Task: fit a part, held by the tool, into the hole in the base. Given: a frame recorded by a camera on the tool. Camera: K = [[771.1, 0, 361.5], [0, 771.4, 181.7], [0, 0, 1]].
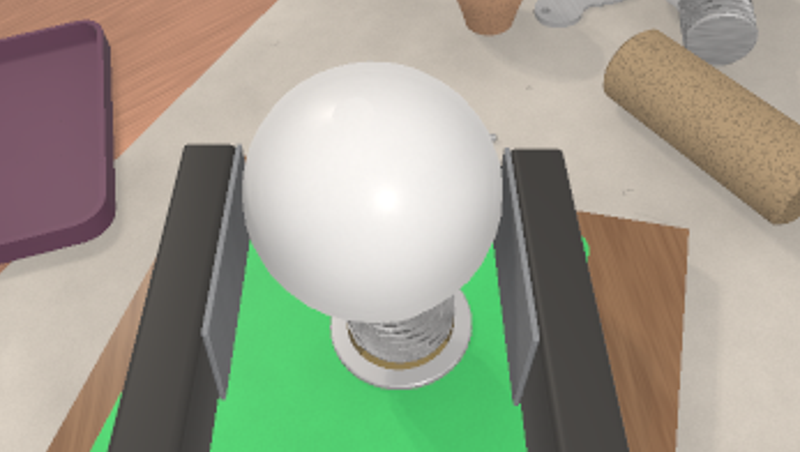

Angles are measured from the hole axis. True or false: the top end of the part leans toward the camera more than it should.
True

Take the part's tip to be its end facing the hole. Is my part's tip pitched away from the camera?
Yes.

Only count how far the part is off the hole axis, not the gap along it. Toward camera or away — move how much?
5.8 mm away from the camera.

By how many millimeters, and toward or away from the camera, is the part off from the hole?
5.8 mm toward the camera.

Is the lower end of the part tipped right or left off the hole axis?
Right

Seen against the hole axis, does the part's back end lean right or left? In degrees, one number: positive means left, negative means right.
2

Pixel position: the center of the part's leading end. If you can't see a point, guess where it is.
x=401, y=313

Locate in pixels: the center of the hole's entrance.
x=400, y=320

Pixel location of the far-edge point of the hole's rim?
x=393, y=275

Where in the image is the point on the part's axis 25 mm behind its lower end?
x=390, y=266

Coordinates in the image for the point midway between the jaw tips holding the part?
x=372, y=183

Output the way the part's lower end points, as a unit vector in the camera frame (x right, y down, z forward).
[0.14, 0.54, 0.83]

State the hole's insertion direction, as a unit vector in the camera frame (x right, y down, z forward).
[0.11, 0.64, 0.76]

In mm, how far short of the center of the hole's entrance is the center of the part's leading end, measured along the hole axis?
13.2 mm

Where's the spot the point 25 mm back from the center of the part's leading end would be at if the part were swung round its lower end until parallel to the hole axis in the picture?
x=392, y=253

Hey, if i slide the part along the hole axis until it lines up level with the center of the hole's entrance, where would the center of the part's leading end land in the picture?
x=405, y=340
